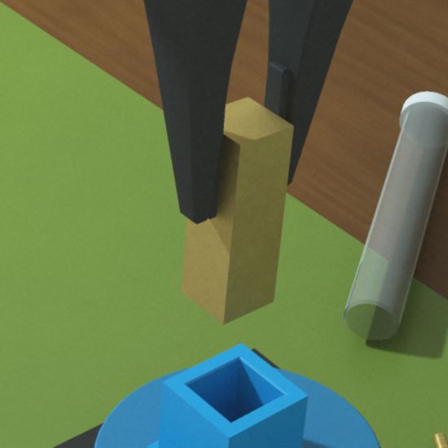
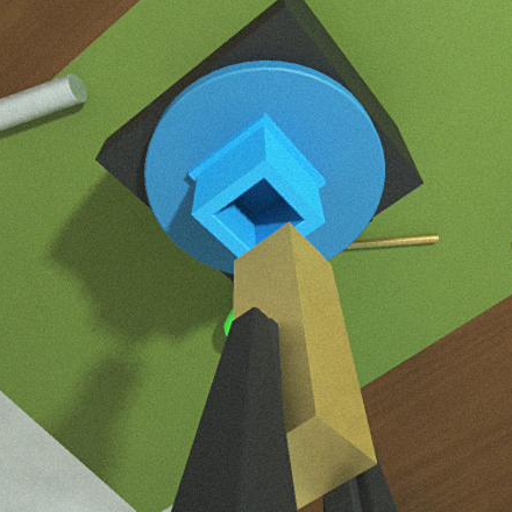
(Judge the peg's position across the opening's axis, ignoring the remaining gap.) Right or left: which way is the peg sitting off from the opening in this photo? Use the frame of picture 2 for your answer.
right

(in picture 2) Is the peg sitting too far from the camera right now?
No
